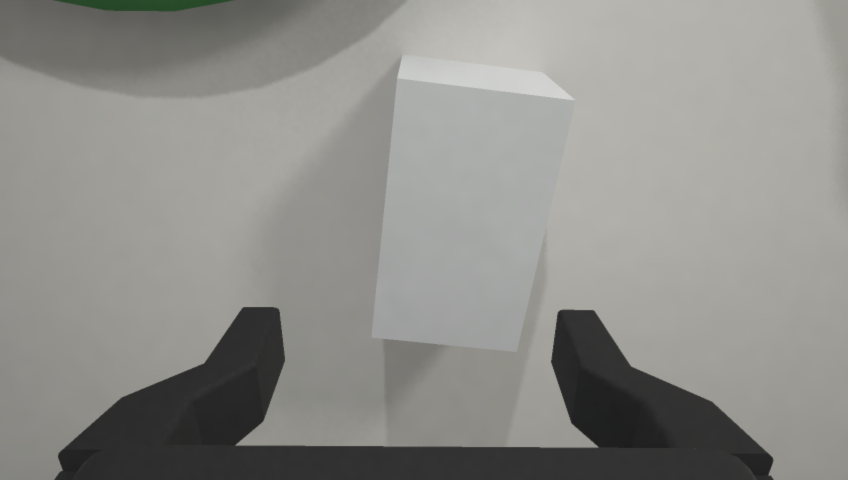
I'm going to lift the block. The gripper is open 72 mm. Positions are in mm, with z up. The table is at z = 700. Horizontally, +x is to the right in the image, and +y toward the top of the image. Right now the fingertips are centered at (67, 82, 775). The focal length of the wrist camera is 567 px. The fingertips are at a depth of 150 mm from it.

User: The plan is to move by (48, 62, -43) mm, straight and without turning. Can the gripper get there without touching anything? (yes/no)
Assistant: no

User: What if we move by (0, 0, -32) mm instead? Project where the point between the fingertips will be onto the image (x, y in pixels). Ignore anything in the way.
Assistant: (419, 277)

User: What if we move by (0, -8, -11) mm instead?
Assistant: (418, 337)

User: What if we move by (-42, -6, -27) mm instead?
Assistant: (283, 301)

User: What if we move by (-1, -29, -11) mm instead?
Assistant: (415, 395)

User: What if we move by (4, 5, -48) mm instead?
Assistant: (431, 241)

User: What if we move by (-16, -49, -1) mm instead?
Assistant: (366, 468)

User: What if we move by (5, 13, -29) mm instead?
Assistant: (436, 245)

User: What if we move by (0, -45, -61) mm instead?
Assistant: (419, 342)
